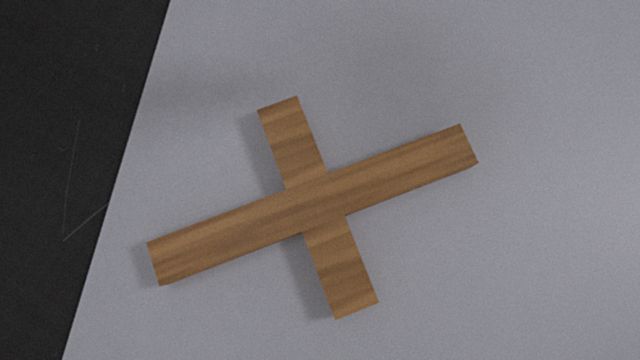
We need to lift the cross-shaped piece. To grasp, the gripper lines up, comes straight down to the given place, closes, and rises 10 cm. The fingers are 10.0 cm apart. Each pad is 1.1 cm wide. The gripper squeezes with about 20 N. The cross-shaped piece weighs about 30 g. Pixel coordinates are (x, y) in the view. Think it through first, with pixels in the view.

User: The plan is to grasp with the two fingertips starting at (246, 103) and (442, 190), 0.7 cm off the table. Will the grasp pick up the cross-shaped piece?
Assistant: Way in: clear.
The fingers overlap it by 0.3 cm from their tips.
Width at the pads: 8.6 cm
Once gripped, the pads press on it about 15° from head-on.
Weight: about 30 g
Center of mass: (315, 203), 2.9 cm horizontally from the middle of where it's gripped
The pads can hold that.
Answer: Yes
